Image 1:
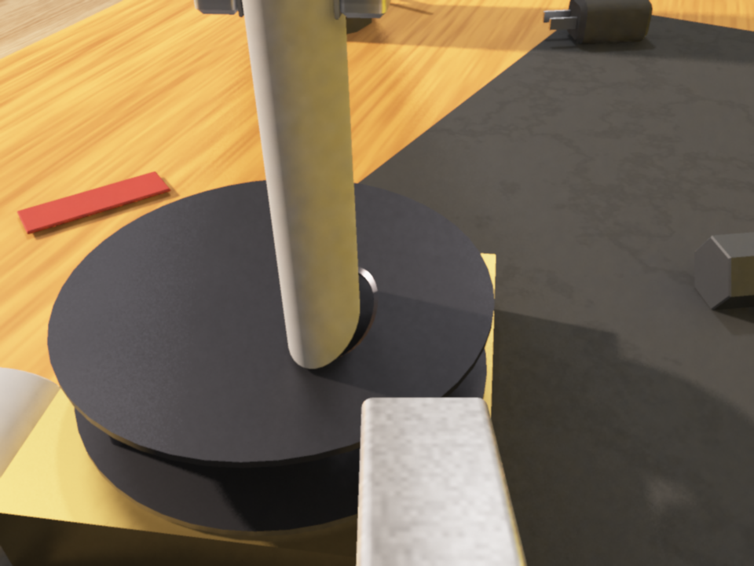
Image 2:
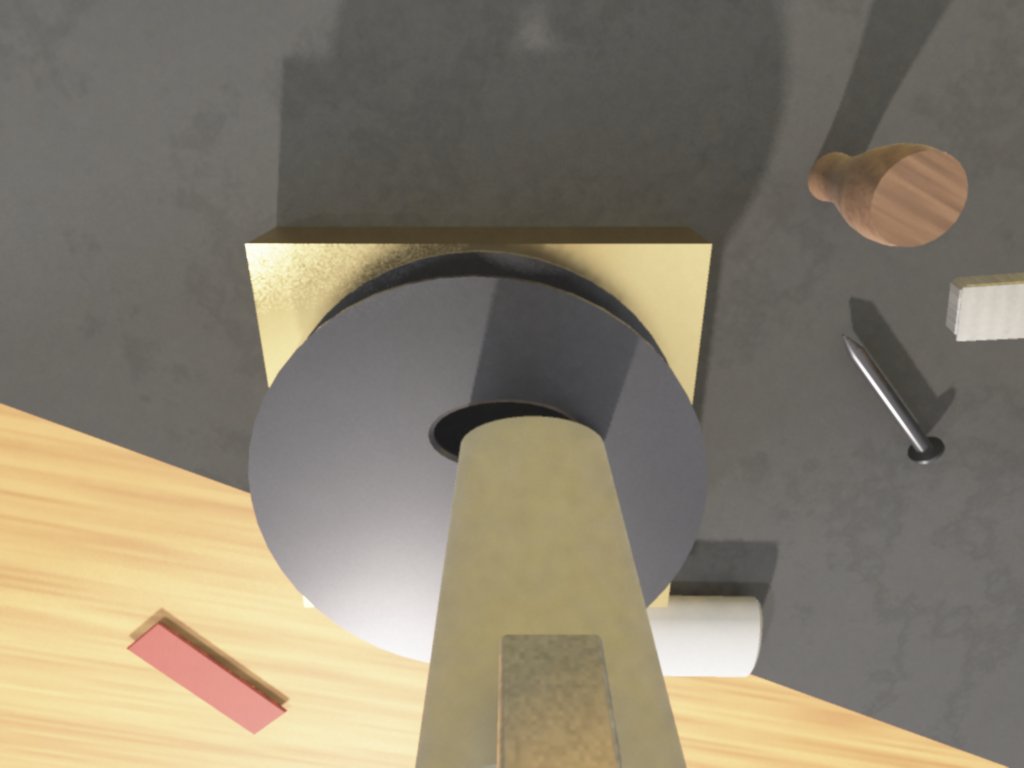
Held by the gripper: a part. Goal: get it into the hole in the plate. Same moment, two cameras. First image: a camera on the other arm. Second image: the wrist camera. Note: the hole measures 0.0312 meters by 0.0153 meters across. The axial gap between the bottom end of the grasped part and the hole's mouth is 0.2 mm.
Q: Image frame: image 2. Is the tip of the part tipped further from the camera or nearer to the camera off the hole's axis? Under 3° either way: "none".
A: none
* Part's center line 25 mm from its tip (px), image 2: (535, 512)
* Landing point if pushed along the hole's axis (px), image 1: (325, 324)
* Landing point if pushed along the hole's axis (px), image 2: (532, 444)
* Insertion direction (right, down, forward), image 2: [0.00, -0.40, 0.91]
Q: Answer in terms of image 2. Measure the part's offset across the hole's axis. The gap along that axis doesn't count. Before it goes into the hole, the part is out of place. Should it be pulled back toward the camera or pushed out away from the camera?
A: Pulled back
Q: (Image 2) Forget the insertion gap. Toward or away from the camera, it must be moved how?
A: Toward the camera
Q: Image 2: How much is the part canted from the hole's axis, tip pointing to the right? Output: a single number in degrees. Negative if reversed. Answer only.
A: 0.1
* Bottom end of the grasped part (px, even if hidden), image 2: (532, 444)
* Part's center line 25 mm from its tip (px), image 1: (316, 229)
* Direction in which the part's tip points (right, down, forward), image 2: [0.00, -0.41, 0.91]
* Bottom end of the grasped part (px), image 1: (325, 323)
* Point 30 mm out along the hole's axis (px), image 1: (331, 194)
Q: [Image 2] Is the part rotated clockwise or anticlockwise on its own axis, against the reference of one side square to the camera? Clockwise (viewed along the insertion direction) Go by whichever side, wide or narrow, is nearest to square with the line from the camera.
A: Clockwise
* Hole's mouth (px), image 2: (505, 435)
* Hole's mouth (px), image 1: (338, 308)
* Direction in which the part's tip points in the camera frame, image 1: [0.02, 0.79, 0.61]
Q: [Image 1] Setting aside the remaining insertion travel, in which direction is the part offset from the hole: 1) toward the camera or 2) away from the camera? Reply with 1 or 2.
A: 1
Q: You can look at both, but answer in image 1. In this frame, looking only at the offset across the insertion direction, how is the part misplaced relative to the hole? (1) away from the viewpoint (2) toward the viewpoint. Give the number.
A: 2
